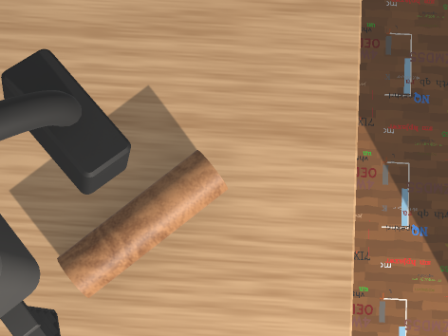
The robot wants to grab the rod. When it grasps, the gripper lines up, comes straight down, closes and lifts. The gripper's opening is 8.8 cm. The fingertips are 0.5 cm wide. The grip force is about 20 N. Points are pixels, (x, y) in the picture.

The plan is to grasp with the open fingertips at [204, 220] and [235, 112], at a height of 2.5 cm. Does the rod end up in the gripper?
No
